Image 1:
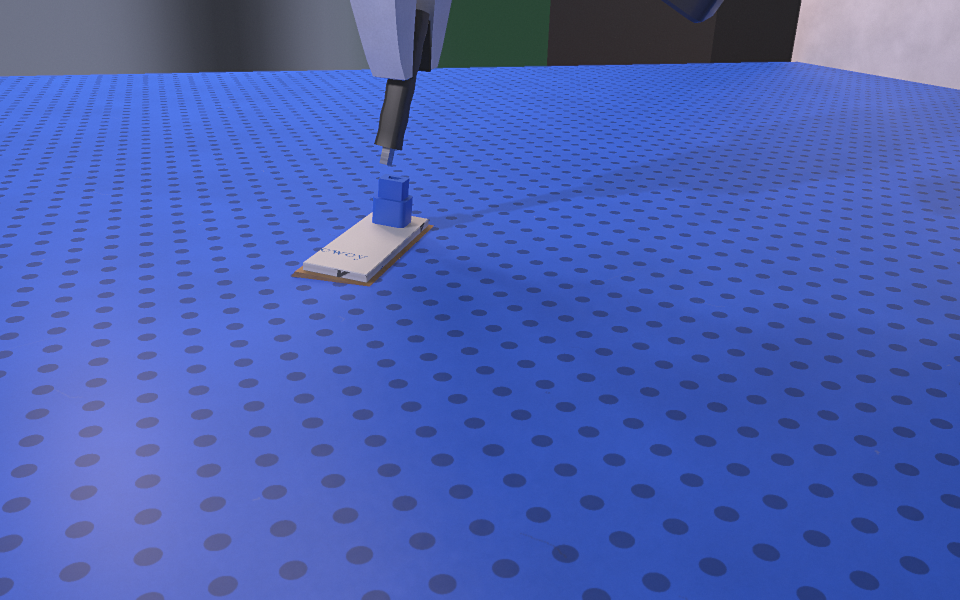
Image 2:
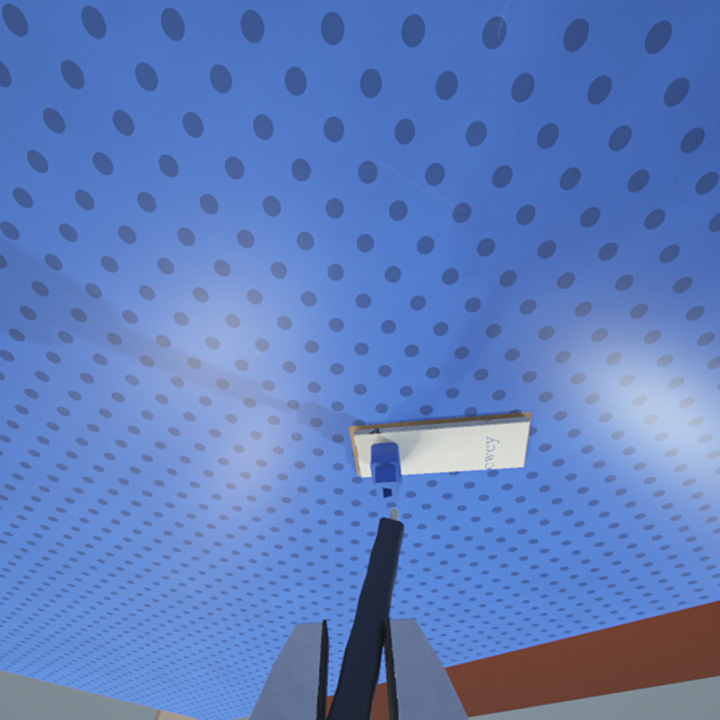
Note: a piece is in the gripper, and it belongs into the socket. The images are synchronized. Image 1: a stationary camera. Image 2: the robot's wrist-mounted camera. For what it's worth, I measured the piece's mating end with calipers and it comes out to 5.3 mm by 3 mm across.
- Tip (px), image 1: x=384, y=164
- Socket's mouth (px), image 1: x=394, y=178
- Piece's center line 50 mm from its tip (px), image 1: x=409, y=45
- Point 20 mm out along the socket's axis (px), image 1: x=396, y=132
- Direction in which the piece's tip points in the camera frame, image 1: [-0.23, 0.95, 0.19]
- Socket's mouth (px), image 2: x=387, y=492
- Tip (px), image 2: x=395, y=512
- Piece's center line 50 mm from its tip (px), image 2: x=356, y=689
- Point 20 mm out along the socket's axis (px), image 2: x=389, y=542
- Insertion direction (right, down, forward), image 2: [0.04, -0.44, 0.90]
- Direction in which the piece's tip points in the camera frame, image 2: [0.28, -0.39, 0.88]
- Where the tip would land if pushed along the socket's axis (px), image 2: x=394, y=499
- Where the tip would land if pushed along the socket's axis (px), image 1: x=383, y=177
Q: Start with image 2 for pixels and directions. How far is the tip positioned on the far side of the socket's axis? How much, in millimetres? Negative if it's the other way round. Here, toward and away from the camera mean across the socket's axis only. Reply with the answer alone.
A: 3.8
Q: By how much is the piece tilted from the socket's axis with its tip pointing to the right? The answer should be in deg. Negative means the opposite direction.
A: 14.0
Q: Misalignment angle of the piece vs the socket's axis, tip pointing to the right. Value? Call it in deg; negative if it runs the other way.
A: 14.0
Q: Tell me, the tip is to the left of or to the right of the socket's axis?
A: Right
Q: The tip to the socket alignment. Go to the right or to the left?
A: Left
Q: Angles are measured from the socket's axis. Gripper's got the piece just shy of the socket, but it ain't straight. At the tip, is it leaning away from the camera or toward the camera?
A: Away
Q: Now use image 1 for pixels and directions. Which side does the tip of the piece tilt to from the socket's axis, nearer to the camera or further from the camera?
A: Nearer
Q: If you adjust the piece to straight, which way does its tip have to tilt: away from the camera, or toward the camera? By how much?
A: Away from the camera, 11.6 degrees
